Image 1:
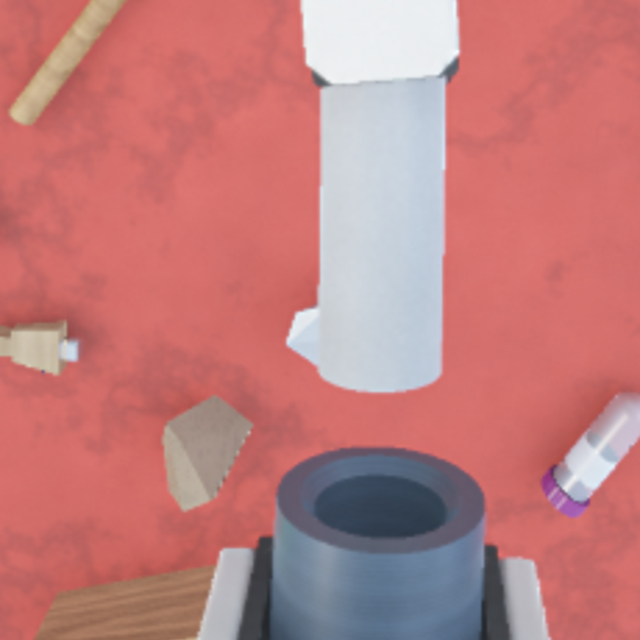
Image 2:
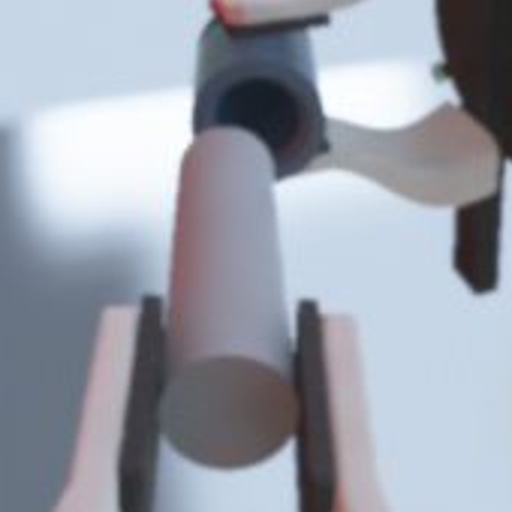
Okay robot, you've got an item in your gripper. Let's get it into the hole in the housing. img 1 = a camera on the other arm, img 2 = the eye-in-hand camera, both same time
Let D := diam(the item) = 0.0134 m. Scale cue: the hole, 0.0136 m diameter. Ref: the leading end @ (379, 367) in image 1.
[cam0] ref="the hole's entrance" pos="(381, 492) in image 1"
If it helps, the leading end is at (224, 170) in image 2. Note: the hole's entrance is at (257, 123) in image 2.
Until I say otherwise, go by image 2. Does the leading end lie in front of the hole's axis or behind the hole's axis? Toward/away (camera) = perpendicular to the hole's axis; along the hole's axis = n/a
behind

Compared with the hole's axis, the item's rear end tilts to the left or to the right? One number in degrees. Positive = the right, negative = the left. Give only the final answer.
1

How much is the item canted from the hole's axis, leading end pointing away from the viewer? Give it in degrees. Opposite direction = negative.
-2

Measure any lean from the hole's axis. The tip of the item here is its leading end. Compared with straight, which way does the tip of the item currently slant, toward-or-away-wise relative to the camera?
Toward the camera
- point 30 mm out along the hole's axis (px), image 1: (394, 198)
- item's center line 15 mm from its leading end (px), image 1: (381, 230)
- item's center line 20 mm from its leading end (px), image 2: (226, 274)
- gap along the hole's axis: 11.0 mm
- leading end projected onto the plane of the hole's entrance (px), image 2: (225, 128)
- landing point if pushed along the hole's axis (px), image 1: (375, 469)

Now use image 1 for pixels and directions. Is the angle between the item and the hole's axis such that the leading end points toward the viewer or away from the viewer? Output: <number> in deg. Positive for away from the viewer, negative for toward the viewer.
1
